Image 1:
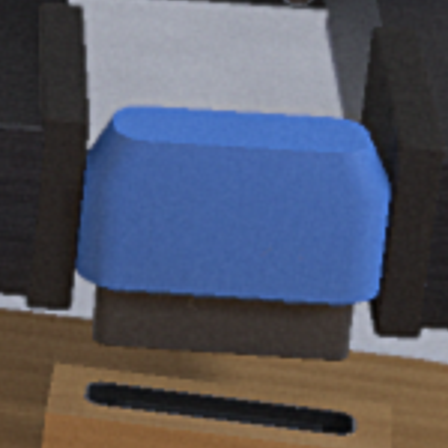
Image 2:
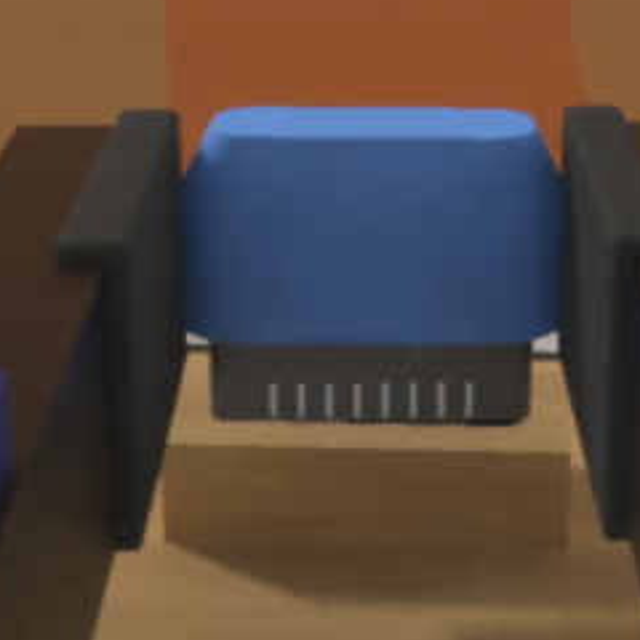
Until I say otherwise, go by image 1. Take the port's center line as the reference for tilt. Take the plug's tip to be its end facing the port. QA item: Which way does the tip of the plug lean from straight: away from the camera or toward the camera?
The tip leans 6.0° away from the camera.
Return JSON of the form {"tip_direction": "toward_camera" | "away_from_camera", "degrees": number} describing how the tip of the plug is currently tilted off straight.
{"tip_direction": "away_from_camera", "degrees": 6.0}
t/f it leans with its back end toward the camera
true
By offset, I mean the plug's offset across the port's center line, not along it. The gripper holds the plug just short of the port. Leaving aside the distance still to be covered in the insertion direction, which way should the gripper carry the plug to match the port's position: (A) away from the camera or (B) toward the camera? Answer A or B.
B
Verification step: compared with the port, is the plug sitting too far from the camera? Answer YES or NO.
YES
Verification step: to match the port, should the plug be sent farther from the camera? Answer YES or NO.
NO
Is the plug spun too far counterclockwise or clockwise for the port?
Counterclockwise
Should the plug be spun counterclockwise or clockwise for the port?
Clockwise
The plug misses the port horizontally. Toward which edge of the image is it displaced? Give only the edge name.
left
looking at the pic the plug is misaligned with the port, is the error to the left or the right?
to the left
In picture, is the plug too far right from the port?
No
